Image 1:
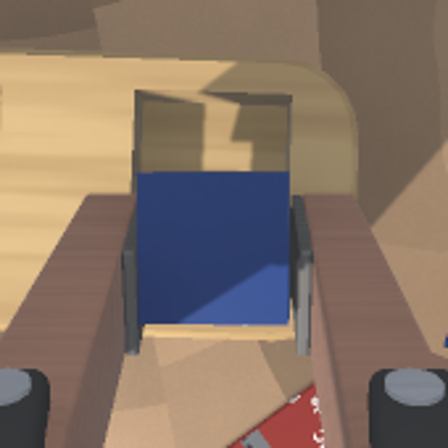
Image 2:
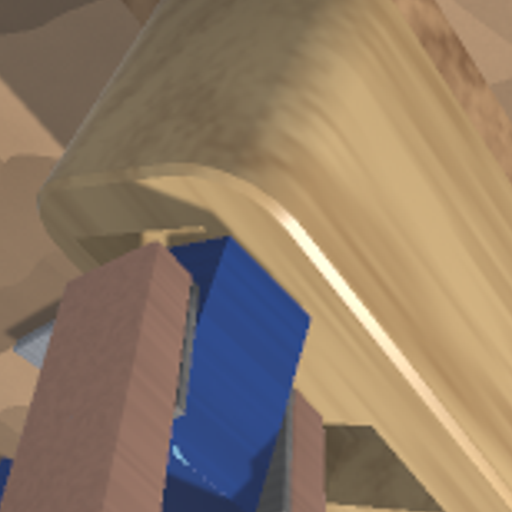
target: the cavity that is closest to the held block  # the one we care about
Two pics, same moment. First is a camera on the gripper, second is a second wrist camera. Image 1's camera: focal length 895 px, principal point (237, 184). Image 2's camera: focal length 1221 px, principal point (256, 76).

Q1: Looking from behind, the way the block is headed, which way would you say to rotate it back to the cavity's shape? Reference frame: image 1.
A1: Clockwise.

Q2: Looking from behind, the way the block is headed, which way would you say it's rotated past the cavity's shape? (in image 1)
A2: Counterclockwise.

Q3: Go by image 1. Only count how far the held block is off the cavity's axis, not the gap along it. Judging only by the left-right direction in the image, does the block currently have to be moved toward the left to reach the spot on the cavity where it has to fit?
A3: Yes

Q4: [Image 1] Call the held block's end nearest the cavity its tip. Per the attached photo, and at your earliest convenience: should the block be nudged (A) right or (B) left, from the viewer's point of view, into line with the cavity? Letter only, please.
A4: B

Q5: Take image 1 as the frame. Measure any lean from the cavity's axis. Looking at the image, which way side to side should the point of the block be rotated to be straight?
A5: Left

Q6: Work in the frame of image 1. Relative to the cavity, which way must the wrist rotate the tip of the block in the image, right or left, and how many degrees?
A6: Left, 4 degrees

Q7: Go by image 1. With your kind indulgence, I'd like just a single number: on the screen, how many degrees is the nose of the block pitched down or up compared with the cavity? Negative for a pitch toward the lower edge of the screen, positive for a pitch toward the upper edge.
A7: +5°

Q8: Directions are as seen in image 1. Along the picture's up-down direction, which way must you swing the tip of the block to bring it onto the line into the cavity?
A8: Downward

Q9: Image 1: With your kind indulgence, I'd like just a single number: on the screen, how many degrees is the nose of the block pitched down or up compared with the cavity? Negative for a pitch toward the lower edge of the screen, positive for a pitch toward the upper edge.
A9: +5°

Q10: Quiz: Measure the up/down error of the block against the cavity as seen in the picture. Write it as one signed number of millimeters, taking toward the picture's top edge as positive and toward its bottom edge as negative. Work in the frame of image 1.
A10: -9.2 mm

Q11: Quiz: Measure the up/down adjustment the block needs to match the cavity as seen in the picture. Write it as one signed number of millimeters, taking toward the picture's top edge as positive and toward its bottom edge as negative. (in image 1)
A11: +9.2 mm

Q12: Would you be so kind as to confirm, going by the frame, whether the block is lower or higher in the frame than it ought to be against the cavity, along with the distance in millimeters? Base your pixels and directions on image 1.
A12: Lower, 9.2 mm
